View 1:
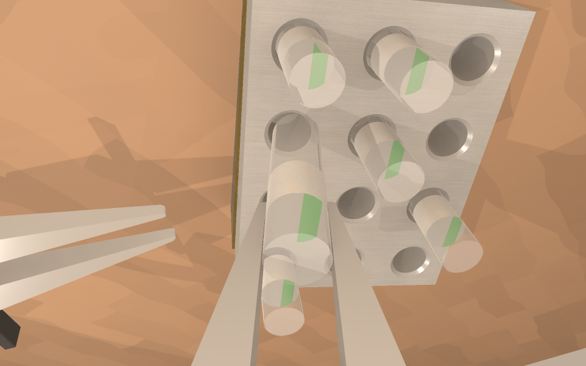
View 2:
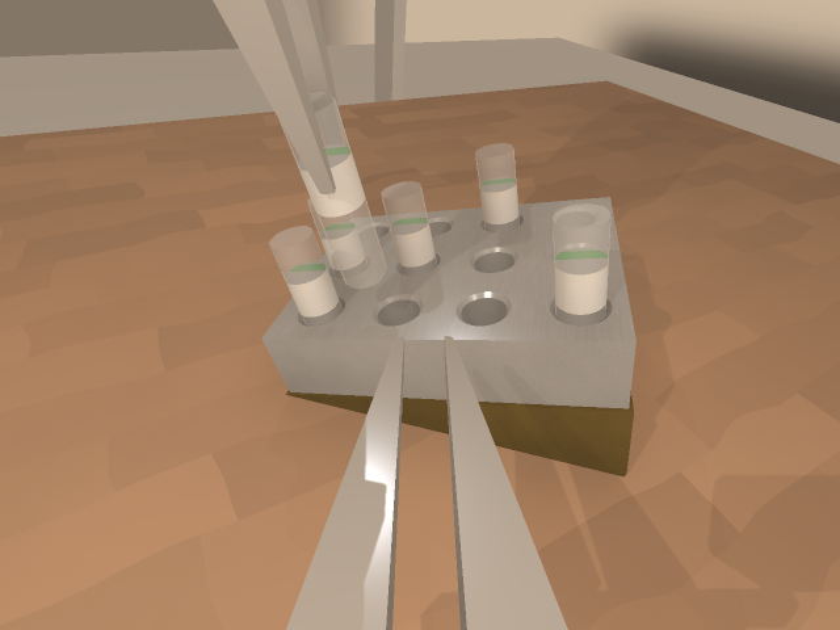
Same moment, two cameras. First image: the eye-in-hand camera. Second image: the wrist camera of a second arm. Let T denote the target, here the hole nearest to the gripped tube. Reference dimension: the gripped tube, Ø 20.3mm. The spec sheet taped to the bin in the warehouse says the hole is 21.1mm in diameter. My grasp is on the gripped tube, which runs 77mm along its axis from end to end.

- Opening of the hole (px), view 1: [290, 134]
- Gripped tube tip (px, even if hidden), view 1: [296, 134]
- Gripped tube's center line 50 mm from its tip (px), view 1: [296, 204]
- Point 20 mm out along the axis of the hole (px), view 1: [296, 154]
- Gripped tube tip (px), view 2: [366, 275]
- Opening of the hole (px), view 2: [397, 309]
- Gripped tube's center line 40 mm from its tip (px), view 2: [339, 199]
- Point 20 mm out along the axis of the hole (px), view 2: [387, 274]
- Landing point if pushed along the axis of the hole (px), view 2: [377, 311]
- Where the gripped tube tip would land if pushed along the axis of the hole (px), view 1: [290, 114]
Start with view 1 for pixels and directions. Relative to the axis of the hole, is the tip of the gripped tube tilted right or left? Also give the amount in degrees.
Right, 8 degrees
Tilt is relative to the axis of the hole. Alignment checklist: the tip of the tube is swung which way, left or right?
right
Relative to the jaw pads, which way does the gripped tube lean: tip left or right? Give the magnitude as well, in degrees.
0 degrees
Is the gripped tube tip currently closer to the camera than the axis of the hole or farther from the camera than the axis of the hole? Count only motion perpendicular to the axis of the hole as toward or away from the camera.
Closer
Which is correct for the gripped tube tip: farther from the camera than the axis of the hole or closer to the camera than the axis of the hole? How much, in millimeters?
Closer, 10 mm
